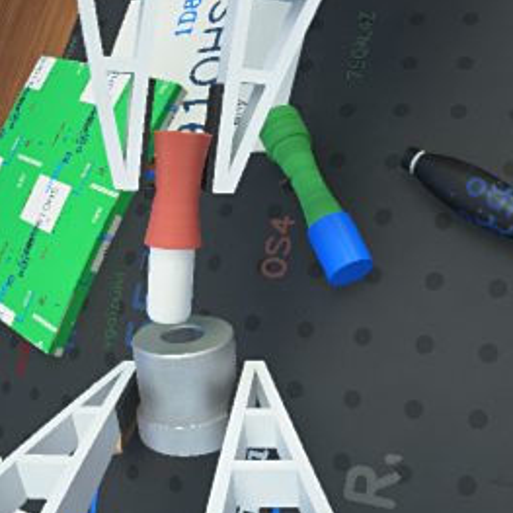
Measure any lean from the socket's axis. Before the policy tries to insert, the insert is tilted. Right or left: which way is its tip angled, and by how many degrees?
Left, 8 degrees
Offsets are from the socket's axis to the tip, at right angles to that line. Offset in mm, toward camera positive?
10.2 mm
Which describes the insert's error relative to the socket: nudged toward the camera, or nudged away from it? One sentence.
It's nudged toward the camera.
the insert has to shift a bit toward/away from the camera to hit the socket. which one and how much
away, 10.2 mm
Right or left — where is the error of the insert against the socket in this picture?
Left
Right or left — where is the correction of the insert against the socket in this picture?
Right
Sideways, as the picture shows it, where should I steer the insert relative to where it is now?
Further right
